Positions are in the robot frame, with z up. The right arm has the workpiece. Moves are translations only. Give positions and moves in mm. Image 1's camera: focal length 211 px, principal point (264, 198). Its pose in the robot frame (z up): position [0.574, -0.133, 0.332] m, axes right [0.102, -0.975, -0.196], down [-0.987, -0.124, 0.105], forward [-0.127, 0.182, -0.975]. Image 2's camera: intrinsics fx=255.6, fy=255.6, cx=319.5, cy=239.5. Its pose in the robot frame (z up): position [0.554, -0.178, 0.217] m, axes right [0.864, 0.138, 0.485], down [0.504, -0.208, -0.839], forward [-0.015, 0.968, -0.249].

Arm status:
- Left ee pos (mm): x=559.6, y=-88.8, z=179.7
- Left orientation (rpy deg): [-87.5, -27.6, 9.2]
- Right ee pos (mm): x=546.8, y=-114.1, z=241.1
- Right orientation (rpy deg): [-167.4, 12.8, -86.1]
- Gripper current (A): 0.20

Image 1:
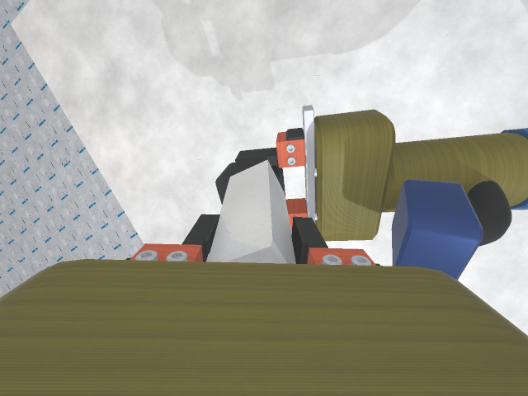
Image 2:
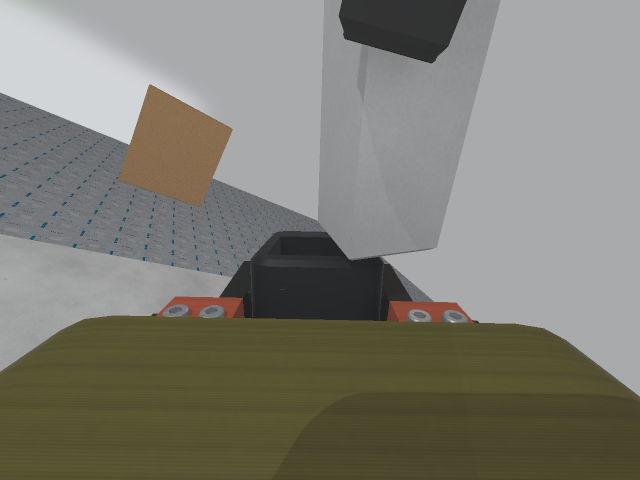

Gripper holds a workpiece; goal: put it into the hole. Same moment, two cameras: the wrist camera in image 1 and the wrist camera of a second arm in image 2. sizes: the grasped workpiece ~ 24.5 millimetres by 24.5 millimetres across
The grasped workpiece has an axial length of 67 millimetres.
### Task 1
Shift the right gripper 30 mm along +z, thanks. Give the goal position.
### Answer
x=546.8, y=-114.1, z=271.1
